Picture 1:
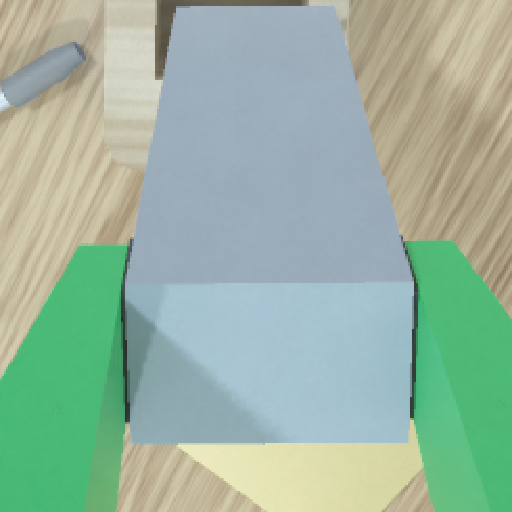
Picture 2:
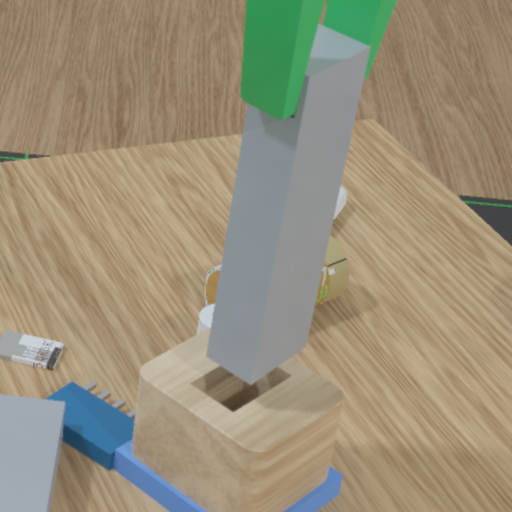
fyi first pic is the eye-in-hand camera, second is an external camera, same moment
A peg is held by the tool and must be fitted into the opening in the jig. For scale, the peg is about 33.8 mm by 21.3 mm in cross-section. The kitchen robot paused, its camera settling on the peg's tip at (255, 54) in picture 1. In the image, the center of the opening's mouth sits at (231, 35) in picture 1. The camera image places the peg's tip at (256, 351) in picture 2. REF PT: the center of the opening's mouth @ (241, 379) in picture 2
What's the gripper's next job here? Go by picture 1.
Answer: Roll the peg 2 degrees clockwise, as seen from its back end. Move the peg 5.1 mm left and 1.3 mm up in the image. Then slide it straight in.
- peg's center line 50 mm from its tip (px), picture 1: (259, 137)
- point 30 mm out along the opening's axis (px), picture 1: (232, 72)
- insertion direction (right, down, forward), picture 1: [-0.01, -0.23, 0.97]
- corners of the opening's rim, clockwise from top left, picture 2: (189, 383), (248, 348), (292, 375), (233, 412)
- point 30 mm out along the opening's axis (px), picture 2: (251, 315)
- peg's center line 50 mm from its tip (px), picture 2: (277, 242)
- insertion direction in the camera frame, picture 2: [-0.07, 0.84, 0.53]
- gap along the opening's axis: 11.5 mm
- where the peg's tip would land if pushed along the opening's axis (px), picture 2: (252, 375)
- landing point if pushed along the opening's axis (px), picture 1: (254, 40)
